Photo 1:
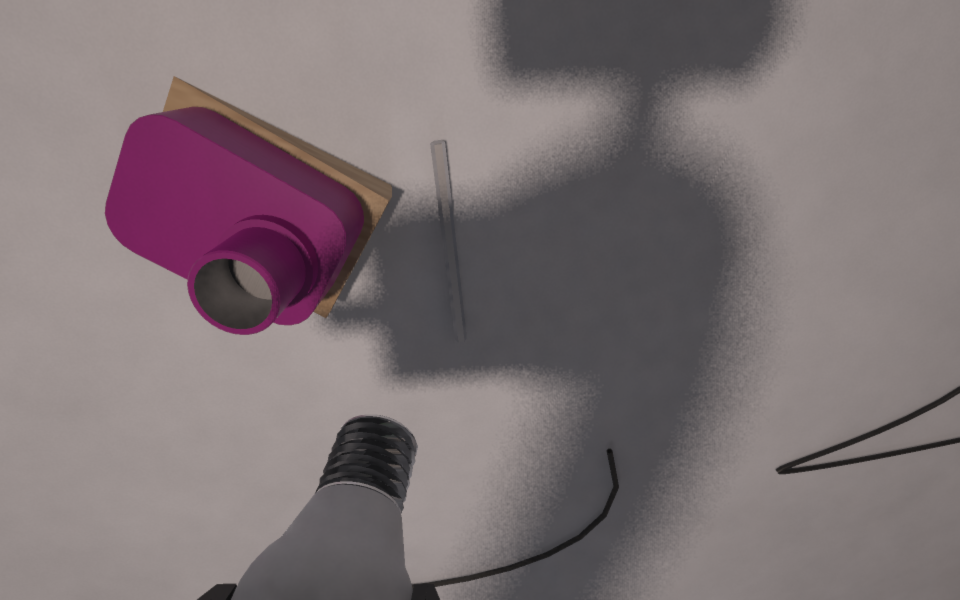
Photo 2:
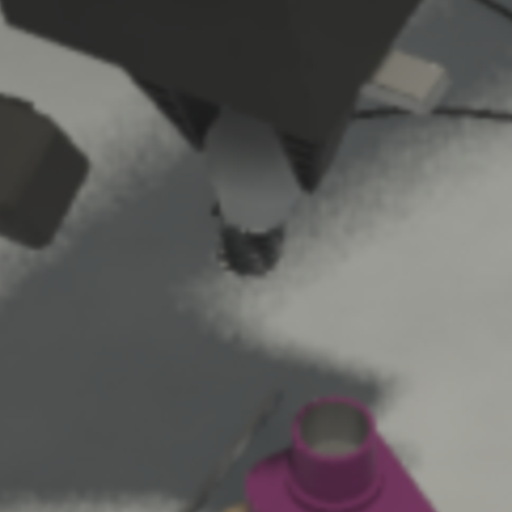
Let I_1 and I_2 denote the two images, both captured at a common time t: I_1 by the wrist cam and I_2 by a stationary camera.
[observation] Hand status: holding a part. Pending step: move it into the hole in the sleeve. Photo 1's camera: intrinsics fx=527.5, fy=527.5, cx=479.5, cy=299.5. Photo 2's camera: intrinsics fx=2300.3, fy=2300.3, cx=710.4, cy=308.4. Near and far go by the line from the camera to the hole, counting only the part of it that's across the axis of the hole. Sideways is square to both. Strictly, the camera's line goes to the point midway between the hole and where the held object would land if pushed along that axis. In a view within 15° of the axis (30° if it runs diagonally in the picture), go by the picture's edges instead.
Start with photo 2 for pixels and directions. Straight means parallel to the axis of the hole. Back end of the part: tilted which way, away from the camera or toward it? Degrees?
Away from the camera, 7°
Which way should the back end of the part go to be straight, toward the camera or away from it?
Toward the camera, by 7°.
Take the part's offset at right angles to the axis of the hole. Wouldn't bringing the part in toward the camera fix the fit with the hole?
Yes
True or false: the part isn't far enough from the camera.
False
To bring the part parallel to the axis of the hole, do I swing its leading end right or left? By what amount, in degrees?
right, 7°
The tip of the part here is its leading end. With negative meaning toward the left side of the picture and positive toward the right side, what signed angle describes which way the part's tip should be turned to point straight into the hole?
+7°
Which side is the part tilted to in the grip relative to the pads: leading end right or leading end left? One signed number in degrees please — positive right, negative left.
-5
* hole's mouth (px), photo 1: (233, 295)
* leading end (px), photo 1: (378, 439)
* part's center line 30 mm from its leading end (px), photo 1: (333, 585)
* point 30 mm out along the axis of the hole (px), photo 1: (157, 363)
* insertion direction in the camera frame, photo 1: [0.04, -0.43, 0.90]
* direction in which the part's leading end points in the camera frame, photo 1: [0.09, -0.58, 0.81]
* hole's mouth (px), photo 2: (334, 428)
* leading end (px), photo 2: (248, 259)
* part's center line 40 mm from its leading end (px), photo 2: (262, 138)
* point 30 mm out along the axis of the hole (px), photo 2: (333, 353)
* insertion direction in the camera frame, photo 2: [-0.11, 0.66, 0.74]
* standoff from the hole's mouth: 24.3 mm
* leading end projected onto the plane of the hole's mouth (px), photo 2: (251, 320)
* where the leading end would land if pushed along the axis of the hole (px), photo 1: (399, 375)
